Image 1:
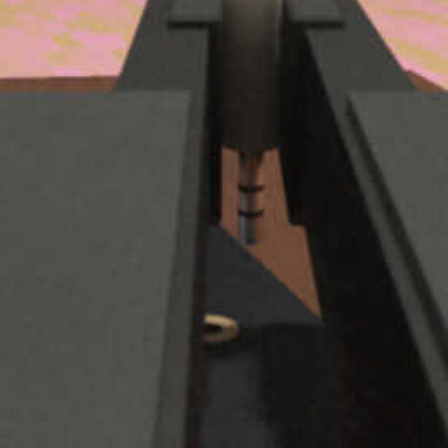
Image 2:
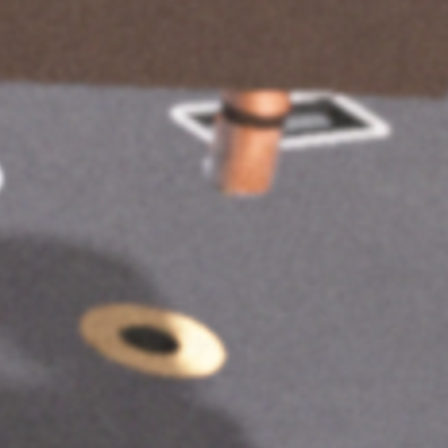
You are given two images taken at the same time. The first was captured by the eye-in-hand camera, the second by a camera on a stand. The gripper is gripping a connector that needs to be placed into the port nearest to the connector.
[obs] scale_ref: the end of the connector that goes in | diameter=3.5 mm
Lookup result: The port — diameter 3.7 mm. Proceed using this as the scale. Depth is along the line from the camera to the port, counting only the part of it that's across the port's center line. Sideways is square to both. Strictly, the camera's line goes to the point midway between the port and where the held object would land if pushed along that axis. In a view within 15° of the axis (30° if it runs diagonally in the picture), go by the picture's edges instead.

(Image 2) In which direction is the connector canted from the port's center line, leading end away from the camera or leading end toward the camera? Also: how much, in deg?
0°
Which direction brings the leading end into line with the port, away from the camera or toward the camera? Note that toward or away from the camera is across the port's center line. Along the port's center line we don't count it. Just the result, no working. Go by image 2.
away
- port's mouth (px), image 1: (210, 328)
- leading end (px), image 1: (250, 242)
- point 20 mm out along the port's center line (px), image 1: (213, 188)
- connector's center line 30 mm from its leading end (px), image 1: (251, 24)
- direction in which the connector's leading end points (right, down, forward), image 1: [0.00, 0.97, 0.23]
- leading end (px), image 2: (236, 187)
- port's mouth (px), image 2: (150, 340)
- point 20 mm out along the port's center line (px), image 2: (239, 22)
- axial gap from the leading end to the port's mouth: 13 mm
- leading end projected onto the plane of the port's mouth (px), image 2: (179, 386)
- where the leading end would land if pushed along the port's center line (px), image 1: (247, 329)
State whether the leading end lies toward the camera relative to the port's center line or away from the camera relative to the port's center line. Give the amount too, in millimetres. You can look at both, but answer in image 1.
0 mm
